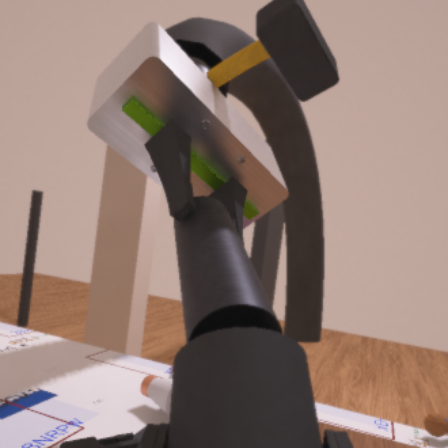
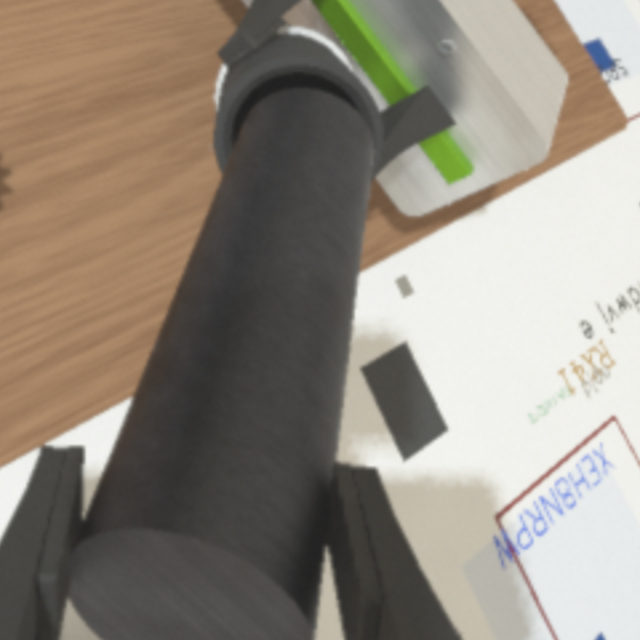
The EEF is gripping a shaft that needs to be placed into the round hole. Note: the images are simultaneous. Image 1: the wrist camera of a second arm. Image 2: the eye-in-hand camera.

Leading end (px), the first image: [236, 345]
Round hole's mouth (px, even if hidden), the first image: [240, 363]
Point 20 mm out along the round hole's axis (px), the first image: [237, 311]
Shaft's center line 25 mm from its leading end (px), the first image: [224, 303]
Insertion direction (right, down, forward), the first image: [0.03, 0.72, -0.69]
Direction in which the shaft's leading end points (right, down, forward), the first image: [0.16, 0.43, -0.89]
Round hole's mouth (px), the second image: [298, 140]
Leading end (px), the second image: [305, 147]
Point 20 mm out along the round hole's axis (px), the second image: [304, 161]
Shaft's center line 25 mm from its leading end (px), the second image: [289, 210]
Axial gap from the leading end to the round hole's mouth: 6 mm
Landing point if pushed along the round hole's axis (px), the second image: [304, 141]
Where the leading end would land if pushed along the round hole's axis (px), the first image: [236, 362]
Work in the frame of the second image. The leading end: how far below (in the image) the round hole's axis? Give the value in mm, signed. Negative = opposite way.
0
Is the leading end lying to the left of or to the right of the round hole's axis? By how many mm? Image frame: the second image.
Right, 1 mm
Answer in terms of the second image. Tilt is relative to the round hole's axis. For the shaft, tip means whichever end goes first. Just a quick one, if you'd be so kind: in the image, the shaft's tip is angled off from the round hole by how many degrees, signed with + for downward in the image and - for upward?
-18°
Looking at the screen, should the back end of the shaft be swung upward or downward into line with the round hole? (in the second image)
upward
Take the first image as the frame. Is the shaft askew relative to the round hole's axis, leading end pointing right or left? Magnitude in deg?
Right, 9°
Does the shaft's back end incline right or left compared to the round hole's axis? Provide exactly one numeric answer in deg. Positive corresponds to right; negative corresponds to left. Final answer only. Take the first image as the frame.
-9
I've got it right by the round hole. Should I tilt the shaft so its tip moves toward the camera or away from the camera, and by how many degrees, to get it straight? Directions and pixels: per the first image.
Tip away from the camera, 20°
